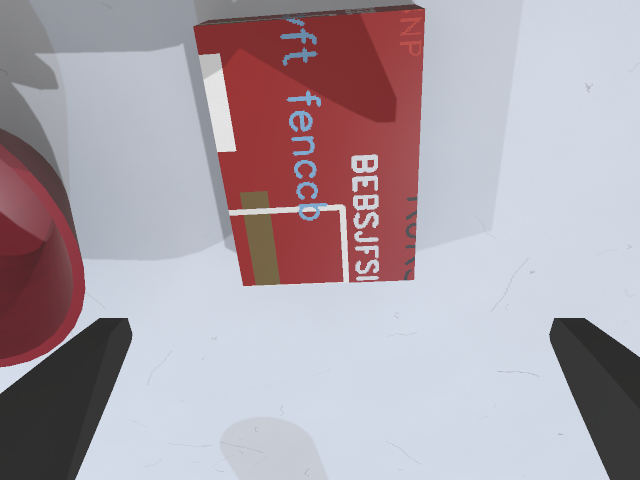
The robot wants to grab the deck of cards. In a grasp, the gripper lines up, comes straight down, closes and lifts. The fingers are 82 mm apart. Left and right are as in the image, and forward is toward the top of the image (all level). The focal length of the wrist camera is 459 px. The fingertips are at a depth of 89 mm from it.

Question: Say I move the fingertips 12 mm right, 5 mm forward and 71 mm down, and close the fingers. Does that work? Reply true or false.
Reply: false

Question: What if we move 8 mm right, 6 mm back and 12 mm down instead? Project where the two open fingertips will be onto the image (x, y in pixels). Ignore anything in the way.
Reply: (191, 308) and (559, 308)

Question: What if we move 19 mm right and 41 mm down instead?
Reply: (256, 227) and (561, 224)

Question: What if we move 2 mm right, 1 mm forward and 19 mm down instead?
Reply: (168, 269) and (525, 267)

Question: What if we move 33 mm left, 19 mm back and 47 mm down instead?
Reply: (96, 269) and (363, 268)

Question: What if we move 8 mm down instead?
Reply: (144, 300) and (535, 299)

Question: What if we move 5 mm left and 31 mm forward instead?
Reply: (56, 178) and (567, 172)

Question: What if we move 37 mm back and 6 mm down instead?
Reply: (171, 422) and (502, 425)
